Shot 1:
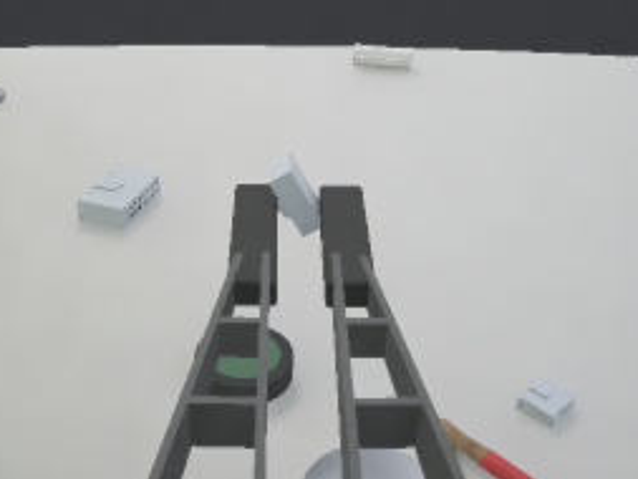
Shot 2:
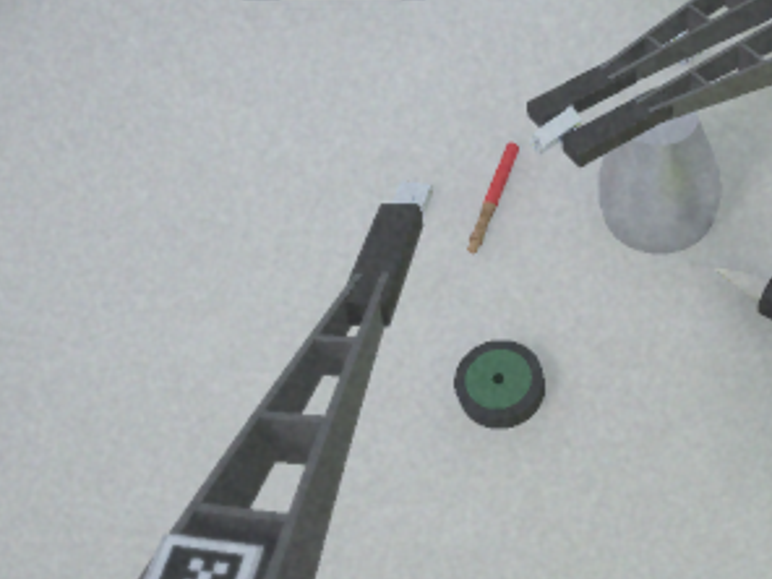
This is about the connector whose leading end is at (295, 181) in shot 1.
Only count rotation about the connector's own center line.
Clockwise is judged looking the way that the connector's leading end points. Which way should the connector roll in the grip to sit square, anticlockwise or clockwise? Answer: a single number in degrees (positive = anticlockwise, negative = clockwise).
-31.2
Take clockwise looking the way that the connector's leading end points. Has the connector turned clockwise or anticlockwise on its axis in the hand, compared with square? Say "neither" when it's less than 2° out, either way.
anticlockwise
